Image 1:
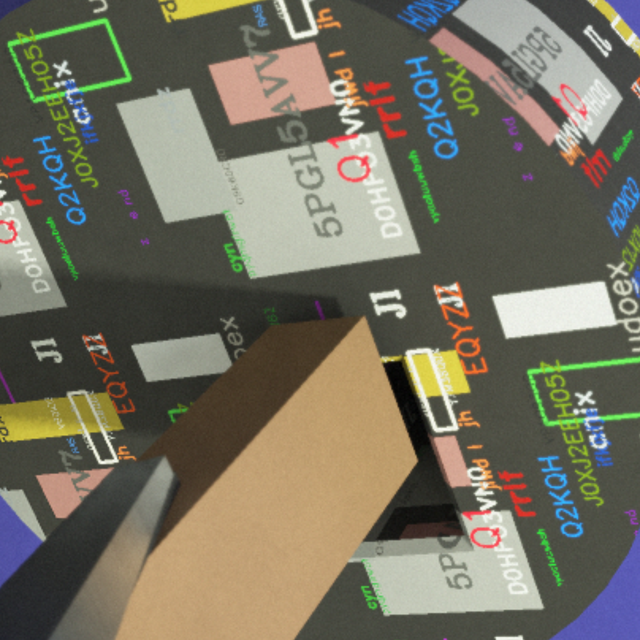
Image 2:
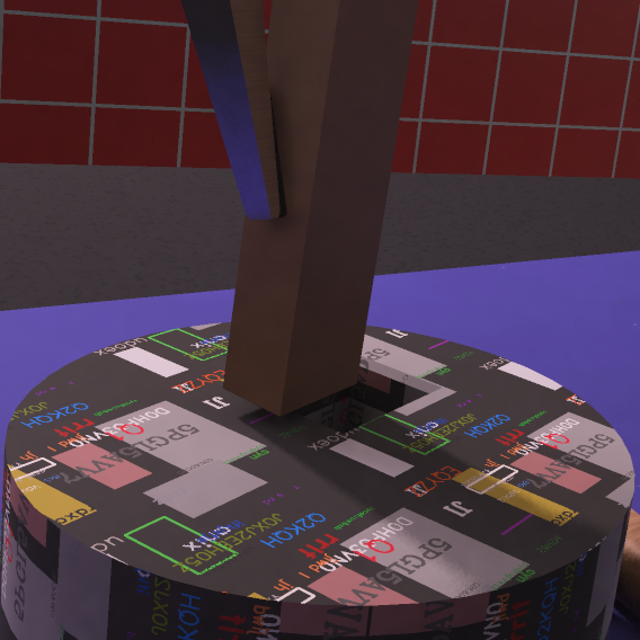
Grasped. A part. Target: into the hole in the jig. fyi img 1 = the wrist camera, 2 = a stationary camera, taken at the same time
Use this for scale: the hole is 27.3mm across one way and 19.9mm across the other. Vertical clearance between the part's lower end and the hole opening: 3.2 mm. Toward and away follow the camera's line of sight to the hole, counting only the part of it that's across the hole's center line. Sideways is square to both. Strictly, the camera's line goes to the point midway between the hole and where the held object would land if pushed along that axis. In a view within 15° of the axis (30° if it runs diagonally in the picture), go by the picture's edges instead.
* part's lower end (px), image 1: (345, 392)
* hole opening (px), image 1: (362, 462)
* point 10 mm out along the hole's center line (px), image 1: (331, 508)
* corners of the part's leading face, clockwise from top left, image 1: (271, 324), (365, 314), (418, 460), (327, 465)
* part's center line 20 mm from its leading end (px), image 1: (266, 487)
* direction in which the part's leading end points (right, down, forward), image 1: [0.33, -0.42, 0.85]
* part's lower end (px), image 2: (291, 386)
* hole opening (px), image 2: (347, 390)
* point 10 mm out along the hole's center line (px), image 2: (353, 341)
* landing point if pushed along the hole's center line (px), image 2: (289, 402)
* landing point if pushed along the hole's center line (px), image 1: (355, 379)

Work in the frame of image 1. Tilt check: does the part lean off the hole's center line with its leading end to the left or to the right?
right

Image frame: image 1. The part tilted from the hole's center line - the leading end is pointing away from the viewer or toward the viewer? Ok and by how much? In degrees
toward, 2 degrees

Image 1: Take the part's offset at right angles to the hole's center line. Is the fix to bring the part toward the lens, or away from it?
Away from the lens, 10.9 mm.

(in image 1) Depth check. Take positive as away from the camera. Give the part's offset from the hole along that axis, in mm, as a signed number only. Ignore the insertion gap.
-10.9
